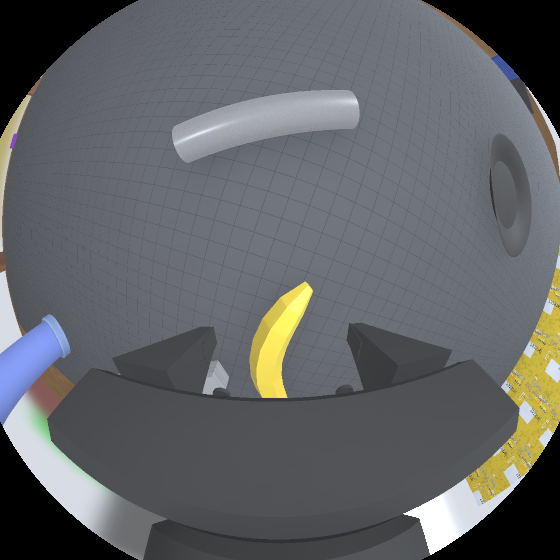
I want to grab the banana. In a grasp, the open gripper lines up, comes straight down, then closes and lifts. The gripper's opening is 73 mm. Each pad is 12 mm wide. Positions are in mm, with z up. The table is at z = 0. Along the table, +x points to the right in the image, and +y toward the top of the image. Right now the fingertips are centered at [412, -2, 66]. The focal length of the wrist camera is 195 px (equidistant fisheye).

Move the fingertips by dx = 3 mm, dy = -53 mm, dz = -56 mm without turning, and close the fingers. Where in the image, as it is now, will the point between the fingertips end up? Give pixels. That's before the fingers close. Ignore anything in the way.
[284, 349]

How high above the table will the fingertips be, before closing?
9 mm

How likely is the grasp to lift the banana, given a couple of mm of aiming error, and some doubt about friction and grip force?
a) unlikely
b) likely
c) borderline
b

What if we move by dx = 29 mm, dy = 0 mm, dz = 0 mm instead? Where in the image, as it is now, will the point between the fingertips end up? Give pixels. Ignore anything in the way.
[335, 333]

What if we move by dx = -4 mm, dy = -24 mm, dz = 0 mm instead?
[274, 368]

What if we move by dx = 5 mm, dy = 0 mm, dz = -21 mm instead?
[289, 316]

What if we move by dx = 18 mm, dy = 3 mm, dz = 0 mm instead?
[316, 329]
